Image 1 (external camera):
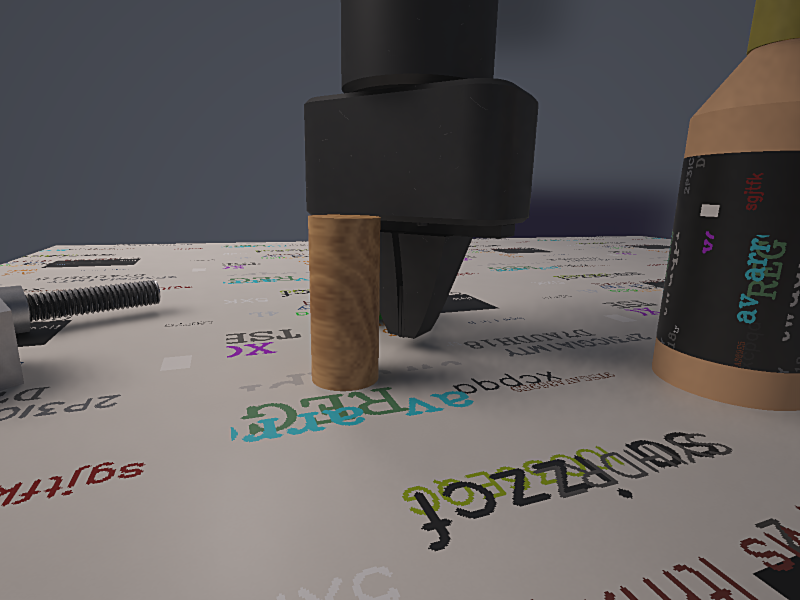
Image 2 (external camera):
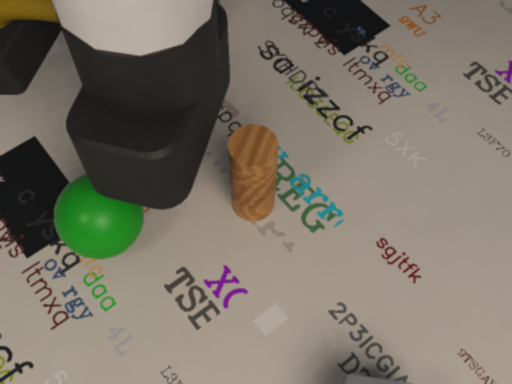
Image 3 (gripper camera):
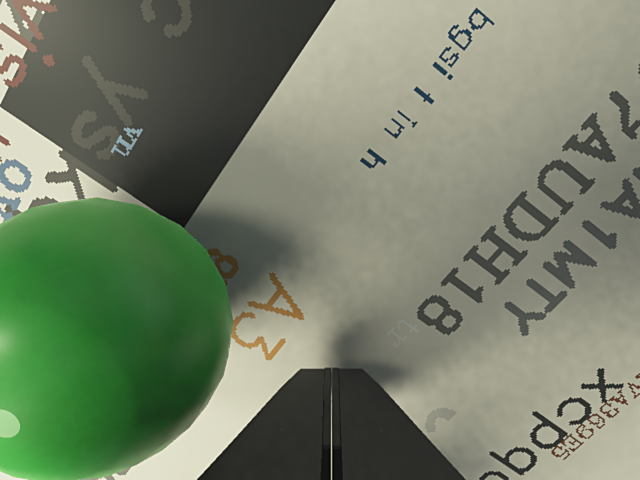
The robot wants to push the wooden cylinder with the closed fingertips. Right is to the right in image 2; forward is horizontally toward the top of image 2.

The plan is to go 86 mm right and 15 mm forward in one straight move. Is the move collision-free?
No
